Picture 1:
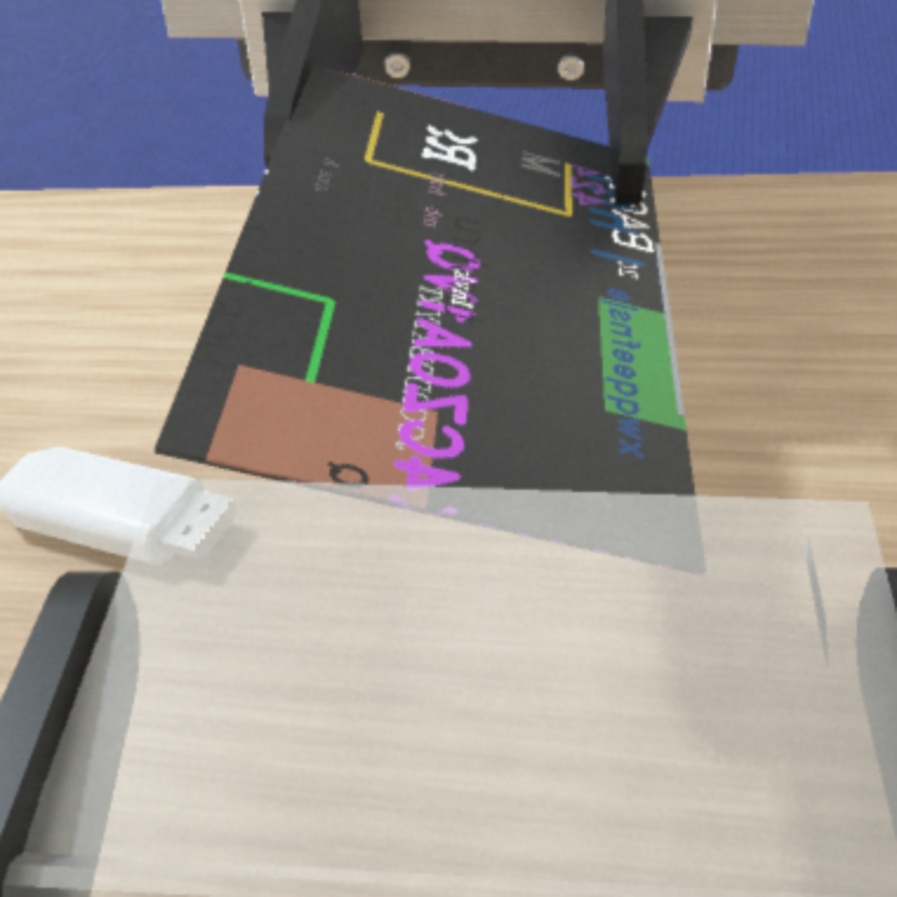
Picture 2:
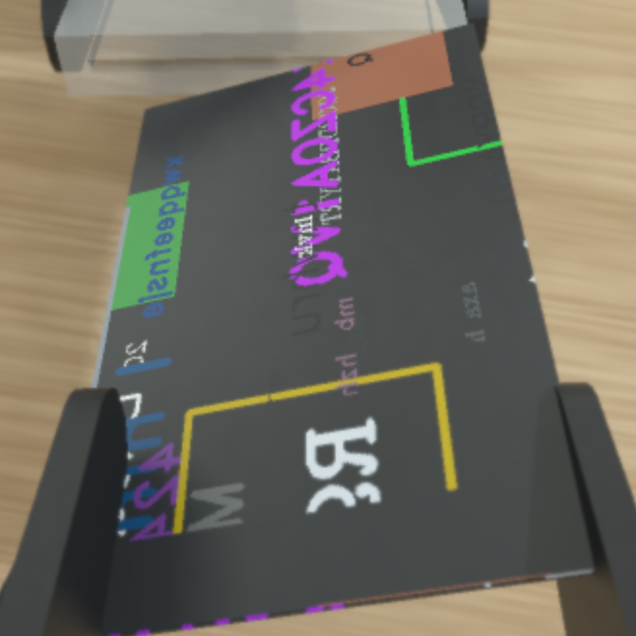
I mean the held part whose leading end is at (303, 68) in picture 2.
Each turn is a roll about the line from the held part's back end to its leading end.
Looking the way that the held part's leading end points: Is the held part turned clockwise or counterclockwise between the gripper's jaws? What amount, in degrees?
counterclockwise, 16°
